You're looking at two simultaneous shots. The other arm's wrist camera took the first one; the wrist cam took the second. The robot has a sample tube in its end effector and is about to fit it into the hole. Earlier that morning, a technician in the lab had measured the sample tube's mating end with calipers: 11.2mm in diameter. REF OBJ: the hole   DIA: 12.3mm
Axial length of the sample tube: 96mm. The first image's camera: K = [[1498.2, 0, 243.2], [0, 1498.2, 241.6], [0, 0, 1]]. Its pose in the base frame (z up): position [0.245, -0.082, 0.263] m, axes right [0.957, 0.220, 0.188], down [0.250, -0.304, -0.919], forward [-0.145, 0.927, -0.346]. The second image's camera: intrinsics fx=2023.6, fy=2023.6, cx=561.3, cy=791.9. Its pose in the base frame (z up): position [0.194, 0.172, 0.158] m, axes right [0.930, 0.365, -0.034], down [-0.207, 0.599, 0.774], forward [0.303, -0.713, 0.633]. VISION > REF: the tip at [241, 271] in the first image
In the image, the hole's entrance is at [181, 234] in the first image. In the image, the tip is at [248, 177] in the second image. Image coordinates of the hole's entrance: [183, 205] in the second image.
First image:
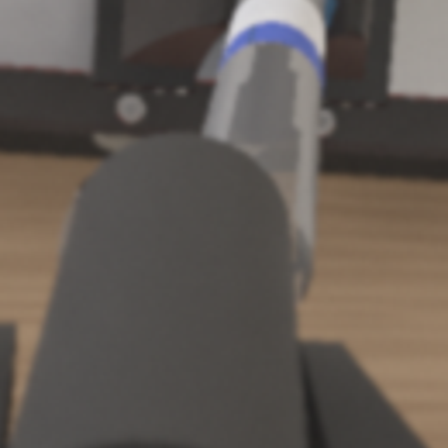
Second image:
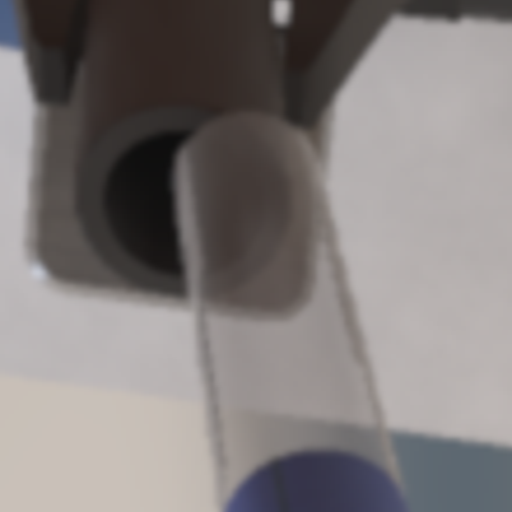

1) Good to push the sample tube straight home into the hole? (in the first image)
Not yet. Tilt the sample tube's rear end 3 degrees to the left, pivoting on its tip. Move the sample tube 4.7 mm to the left and 3.2 mm toward the viewer. Then slide it straight in.
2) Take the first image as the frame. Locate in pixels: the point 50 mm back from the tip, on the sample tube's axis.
[269, 85]
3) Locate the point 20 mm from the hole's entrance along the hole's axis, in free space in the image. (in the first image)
[190, 144]
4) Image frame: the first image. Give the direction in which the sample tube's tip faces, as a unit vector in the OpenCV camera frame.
[-0.06, 0.38, -0.92]
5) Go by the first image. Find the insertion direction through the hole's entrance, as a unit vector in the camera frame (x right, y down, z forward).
[0.00, 0.40, -0.92]
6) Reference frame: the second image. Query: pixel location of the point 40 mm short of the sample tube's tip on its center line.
[302, 460]
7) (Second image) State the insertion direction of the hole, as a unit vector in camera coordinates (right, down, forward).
[-0.14, -0.67, 0.73]
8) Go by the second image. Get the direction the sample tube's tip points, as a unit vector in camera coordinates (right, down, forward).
[-0.20, -0.66, 0.72]
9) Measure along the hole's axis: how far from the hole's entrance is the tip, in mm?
0.8 mm
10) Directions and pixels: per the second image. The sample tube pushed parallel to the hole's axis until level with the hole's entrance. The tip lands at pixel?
[247, 172]
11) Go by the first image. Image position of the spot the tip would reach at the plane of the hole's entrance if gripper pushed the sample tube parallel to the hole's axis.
[241, 276]
